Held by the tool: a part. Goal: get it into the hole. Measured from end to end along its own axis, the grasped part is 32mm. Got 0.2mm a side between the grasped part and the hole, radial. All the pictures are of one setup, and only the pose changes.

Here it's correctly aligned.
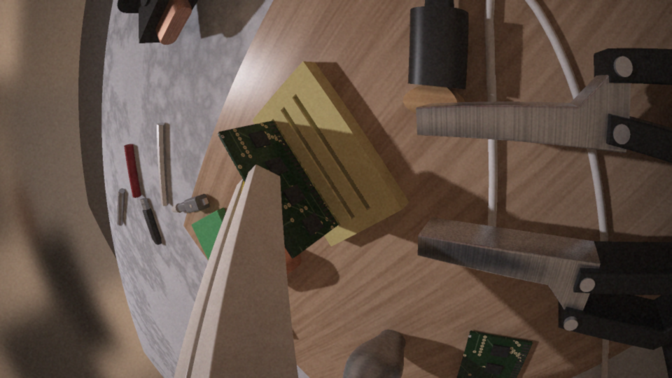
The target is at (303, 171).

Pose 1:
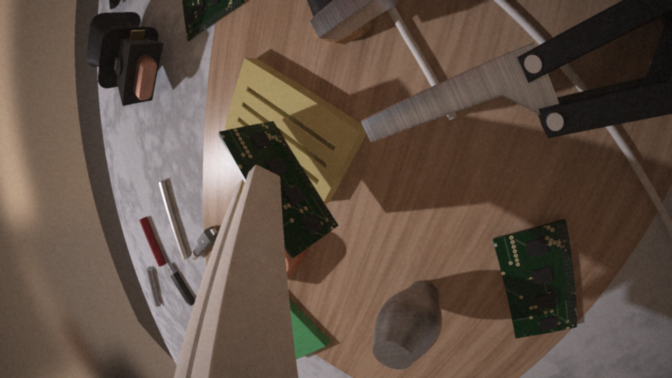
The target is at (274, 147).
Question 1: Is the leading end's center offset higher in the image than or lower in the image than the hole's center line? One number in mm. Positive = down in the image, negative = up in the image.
15.8
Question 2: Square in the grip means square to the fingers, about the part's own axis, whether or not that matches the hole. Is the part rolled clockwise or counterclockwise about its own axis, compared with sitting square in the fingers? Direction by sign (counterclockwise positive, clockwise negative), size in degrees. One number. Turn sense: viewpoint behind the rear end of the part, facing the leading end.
0
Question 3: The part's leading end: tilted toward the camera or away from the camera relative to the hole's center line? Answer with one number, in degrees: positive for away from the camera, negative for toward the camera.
-1
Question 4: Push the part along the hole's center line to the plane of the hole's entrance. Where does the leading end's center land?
(309, 170)
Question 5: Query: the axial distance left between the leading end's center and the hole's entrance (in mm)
3.9

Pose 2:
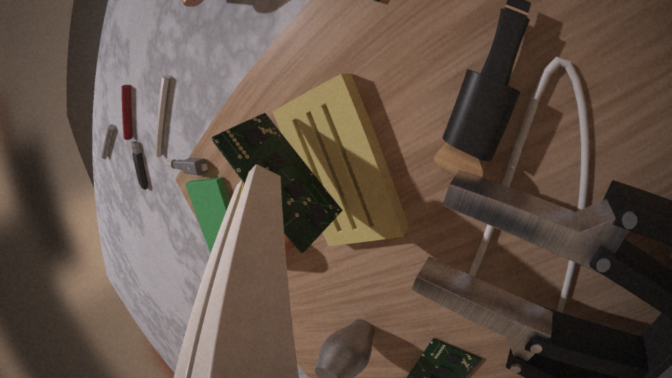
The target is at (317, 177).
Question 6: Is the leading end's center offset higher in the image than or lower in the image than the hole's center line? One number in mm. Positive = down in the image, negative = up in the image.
-9.3
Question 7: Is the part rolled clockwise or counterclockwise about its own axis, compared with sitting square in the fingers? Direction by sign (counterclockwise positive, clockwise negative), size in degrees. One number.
0
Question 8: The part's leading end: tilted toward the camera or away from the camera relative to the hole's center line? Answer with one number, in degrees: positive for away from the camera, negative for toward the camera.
-3
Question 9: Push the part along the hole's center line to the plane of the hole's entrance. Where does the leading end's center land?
(310, 158)
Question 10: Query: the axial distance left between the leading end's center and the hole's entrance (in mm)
5.6

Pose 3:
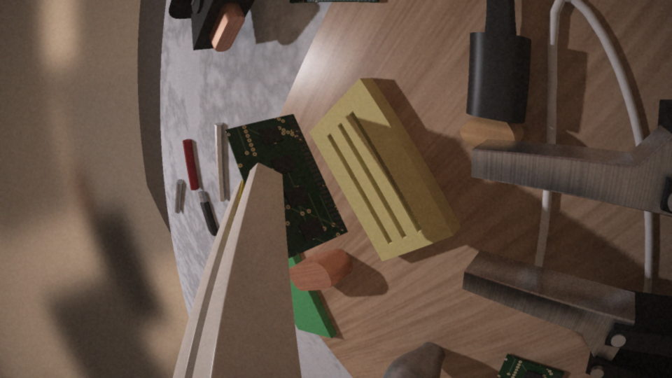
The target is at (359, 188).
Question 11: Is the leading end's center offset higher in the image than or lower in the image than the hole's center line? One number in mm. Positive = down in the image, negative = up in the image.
-14.0
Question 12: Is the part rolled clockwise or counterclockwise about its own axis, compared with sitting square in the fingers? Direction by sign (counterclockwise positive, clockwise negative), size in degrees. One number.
-2
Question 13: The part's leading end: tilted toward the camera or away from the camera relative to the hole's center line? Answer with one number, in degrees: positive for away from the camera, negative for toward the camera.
-12
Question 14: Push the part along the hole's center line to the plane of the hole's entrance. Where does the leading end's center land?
(345, 160)
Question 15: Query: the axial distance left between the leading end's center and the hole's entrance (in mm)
16.7

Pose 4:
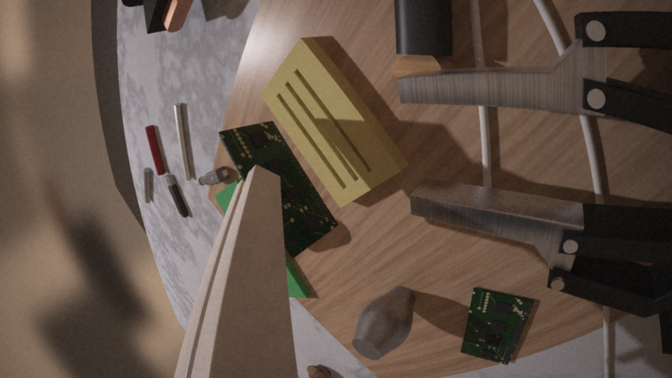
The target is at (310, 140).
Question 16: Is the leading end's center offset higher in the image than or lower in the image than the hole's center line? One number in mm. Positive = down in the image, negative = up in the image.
11.6
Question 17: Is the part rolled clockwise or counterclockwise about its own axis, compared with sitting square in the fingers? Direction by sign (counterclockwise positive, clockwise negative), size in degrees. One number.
0
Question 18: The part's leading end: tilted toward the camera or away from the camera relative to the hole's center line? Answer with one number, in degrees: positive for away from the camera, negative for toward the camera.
8
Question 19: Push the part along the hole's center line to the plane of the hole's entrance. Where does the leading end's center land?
(322, 160)
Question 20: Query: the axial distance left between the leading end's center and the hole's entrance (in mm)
14.1

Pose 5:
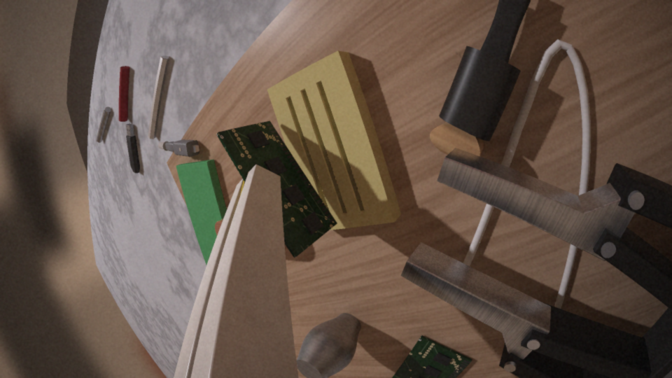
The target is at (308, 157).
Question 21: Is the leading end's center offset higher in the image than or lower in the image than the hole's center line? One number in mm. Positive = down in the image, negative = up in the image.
4.9
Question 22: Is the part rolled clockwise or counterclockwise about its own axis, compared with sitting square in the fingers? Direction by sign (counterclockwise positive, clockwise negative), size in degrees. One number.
0
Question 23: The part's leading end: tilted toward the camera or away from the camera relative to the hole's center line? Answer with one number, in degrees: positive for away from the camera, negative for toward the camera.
2
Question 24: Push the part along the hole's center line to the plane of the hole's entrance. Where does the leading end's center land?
(305, 170)
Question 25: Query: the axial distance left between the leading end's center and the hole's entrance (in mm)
2.8

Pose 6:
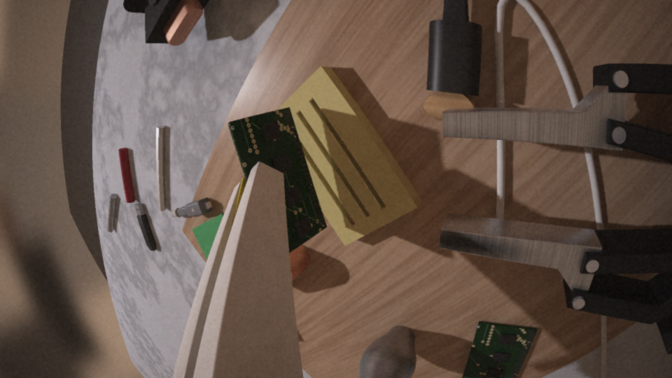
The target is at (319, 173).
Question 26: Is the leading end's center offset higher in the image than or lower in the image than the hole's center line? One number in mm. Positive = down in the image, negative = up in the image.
-4.0
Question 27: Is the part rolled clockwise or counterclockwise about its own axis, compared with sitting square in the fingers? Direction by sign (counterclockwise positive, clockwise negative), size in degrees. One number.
-22
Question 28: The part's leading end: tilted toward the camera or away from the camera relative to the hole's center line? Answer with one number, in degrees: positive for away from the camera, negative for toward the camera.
-11
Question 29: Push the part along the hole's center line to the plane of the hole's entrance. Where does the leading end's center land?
(316, 165)
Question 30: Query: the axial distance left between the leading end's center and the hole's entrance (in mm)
7.1

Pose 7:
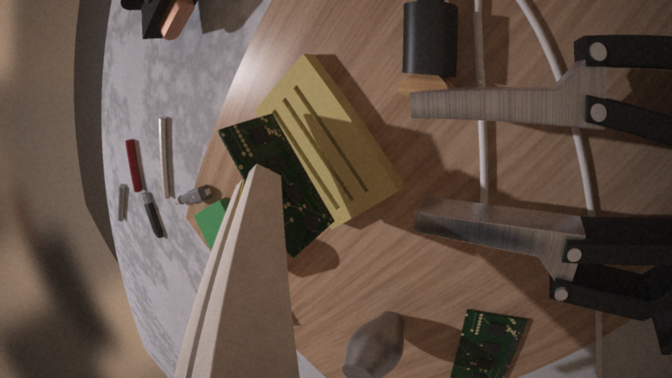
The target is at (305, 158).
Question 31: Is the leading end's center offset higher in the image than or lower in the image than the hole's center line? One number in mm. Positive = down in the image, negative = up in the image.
3.4
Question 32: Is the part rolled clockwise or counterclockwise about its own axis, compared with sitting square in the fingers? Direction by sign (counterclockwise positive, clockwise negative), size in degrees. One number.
-7
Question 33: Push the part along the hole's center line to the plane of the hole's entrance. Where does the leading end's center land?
(311, 163)
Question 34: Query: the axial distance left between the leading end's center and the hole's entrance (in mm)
7.2
